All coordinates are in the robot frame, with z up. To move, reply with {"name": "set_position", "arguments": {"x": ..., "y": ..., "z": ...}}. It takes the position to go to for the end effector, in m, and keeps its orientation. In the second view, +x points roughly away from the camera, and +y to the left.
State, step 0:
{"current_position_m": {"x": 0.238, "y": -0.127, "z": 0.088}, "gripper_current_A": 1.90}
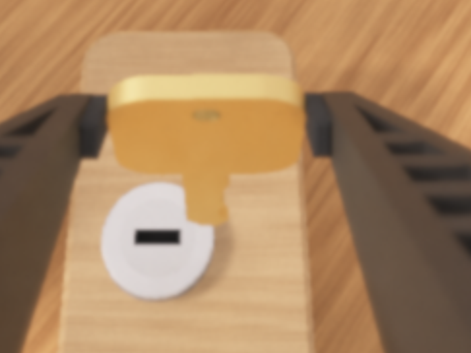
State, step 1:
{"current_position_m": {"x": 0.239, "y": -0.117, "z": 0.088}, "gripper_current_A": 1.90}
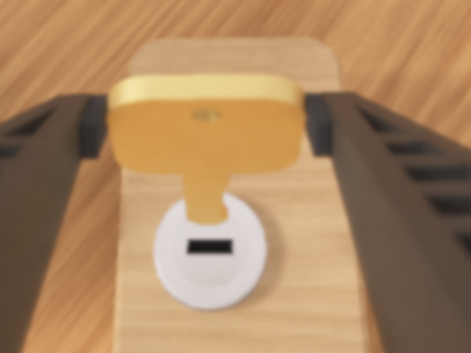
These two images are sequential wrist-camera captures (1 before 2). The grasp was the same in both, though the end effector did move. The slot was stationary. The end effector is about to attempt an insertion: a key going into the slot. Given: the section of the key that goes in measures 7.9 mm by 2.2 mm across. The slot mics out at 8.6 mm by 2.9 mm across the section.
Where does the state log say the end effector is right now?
{"x": 0.239, "y": -0.117, "z": 0.088}
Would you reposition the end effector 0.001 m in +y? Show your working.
Now at {"x": 0.239, "y": -0.117, "z": 0.088}
Move by {"x": 0.000, "y": 0.001, "z": 0.000}
x: 0.239 + 0.000 = 0.239
y: -0.117 + 0.001 = -0.116
z: 0.088 + 0.000 = 0.088
Final answer: {"name": "set_position", "arguments": {"x": 0.239, "y": -0.116, "z": 0.088}}
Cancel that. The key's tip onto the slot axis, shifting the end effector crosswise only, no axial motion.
{"name": "set_position", "arguments": {"x": 0.239, "y": -0.117, "z": 0.088}}
